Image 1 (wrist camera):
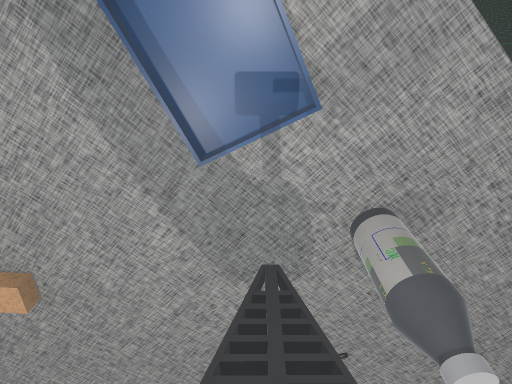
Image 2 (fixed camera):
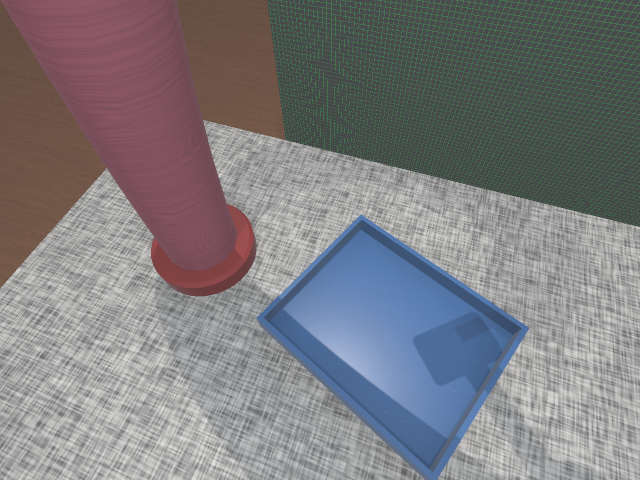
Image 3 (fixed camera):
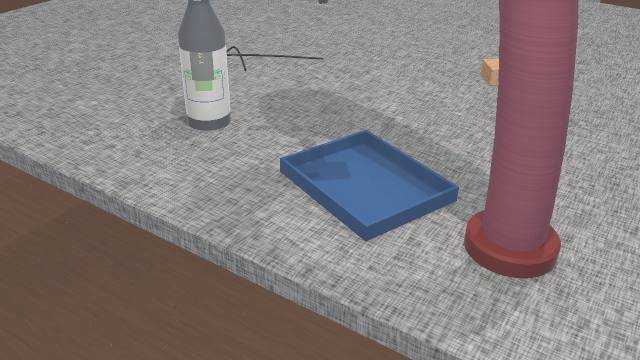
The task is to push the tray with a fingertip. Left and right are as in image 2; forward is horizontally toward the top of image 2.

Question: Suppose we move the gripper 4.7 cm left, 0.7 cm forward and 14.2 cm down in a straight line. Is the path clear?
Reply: Yes.
